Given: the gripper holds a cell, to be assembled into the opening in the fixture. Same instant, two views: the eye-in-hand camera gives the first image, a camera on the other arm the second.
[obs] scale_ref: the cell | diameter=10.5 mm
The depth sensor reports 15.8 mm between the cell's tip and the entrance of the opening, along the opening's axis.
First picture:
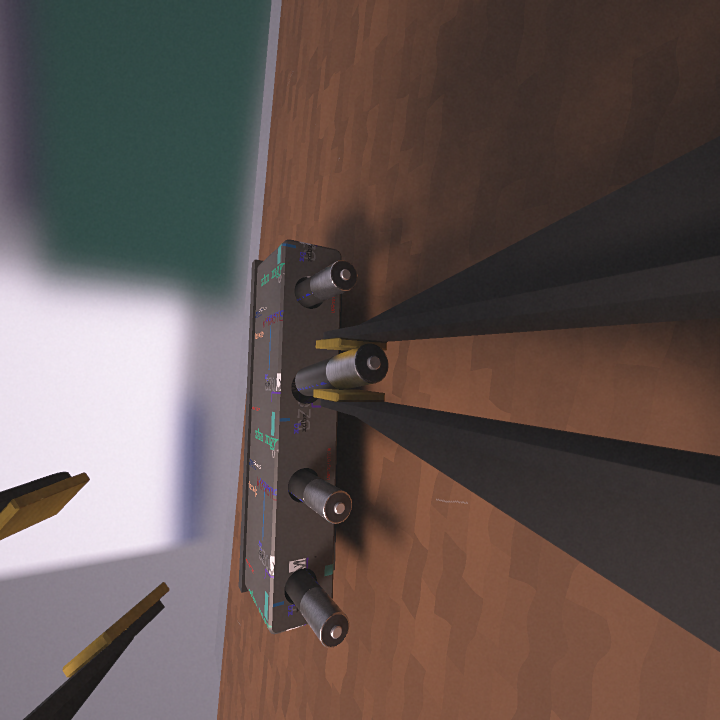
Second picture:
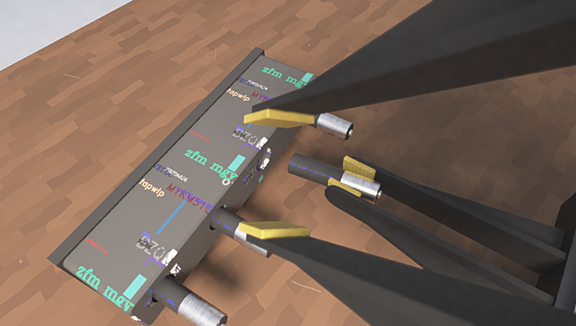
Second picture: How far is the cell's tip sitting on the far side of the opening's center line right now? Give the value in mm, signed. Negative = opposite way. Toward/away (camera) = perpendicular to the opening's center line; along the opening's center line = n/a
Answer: -4
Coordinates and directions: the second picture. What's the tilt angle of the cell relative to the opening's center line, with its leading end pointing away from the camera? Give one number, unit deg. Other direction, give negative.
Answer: -3
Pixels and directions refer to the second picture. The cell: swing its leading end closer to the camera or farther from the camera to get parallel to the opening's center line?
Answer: Farther
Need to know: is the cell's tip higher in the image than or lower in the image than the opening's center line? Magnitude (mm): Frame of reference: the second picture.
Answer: Higher, 5 mm
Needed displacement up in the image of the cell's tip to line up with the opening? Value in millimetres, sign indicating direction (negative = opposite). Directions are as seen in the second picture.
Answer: -5
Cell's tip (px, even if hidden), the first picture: [308, 381]
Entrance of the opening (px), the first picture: [307, 387]
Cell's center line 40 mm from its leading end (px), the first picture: [364, 365]
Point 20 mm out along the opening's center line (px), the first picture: [328, 388]
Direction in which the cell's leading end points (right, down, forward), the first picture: [-0.49, 0.16, 0.86]
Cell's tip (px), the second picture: [291, 162]
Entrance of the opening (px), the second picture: [263, 159]
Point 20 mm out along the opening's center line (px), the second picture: [297, 176]
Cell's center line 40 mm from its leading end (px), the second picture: [369, 190]
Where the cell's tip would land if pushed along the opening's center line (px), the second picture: [265, 150]
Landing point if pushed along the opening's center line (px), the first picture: [293, 381]
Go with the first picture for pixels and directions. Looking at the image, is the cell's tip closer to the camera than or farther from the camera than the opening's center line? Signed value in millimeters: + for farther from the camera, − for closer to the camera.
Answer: -6
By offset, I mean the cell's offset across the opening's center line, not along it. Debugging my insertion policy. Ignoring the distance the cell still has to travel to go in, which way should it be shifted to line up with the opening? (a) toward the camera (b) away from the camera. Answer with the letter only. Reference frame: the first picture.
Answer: b
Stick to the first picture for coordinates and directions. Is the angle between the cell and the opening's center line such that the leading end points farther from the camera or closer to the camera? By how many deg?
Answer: Farther, 1 degree
